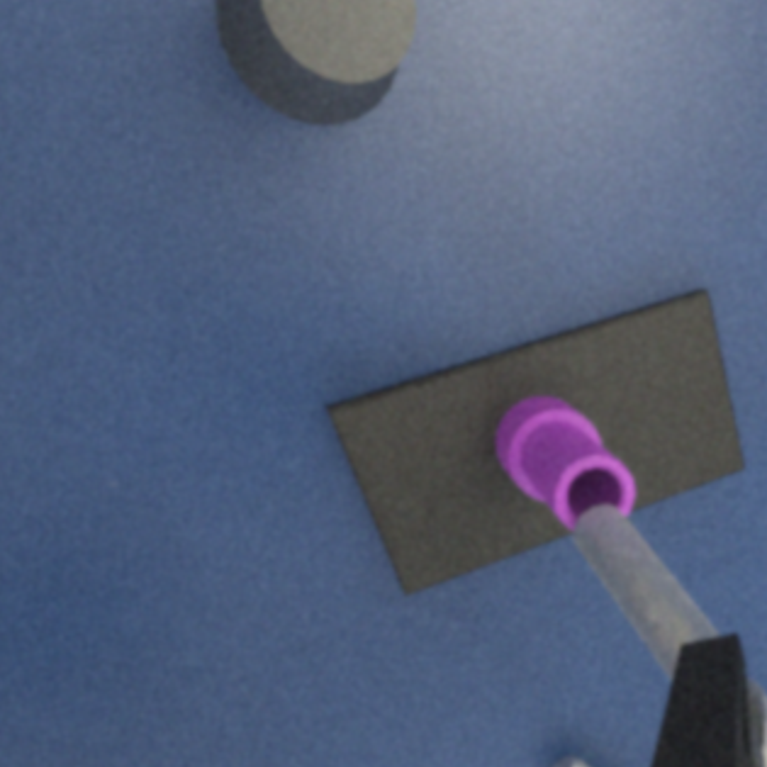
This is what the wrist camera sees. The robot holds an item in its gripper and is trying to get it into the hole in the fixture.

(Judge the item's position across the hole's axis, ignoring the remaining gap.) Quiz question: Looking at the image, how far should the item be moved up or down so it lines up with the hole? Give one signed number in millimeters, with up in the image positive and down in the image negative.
+5 mm
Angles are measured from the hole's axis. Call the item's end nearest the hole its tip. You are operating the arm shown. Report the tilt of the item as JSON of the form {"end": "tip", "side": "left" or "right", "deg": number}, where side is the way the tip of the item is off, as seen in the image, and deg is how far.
{"end": "tip", "side": "left", "deg": 3}
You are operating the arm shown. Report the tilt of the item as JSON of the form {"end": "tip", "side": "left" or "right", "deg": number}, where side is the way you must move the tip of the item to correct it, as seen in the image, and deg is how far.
{"end": "tip", "side": "right", "deg": 3}
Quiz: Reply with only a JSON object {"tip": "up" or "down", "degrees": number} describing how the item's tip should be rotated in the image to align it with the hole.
{"tip": "down", "degrees": 11}
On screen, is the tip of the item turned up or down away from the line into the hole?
up
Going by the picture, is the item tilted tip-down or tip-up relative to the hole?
tip-up
